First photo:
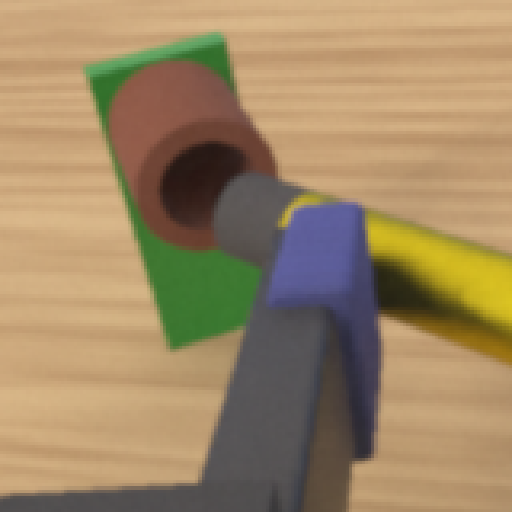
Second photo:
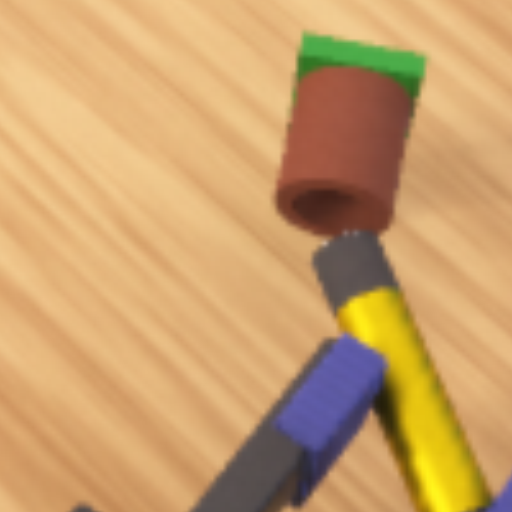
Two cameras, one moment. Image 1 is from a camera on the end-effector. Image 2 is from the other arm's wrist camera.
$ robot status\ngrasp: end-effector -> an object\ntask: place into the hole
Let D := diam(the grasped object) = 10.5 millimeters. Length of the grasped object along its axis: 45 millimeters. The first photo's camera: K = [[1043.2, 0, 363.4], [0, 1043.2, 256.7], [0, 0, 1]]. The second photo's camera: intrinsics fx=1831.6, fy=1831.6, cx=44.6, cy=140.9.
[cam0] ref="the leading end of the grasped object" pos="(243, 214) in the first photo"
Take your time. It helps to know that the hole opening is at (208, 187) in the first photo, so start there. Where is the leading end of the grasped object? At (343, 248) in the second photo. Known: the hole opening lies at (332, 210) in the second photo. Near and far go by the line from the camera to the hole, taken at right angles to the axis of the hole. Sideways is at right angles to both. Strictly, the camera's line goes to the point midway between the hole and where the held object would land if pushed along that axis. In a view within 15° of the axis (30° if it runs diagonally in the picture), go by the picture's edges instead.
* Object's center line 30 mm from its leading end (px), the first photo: (453, 288)
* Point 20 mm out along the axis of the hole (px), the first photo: (254, 271)
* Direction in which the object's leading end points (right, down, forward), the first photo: [-0.78, -0.28, 0.56]
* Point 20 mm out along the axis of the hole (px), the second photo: (309, 331)
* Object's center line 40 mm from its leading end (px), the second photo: (451, 498)
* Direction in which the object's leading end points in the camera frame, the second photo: [-0.29, -0.82, 0.49]
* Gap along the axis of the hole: 4.5 mm
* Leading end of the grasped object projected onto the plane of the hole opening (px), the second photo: (348, 221)
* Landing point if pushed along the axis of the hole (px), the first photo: (233, 197)
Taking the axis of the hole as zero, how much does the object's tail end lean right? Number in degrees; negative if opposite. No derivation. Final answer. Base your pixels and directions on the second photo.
31
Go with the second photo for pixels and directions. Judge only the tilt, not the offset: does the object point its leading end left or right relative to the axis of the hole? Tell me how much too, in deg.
Left, 31°
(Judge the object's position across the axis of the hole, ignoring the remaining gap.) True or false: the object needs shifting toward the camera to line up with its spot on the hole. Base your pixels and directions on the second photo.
True
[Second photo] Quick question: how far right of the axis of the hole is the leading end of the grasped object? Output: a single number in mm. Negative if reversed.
2.6
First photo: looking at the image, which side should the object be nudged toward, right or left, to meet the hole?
left
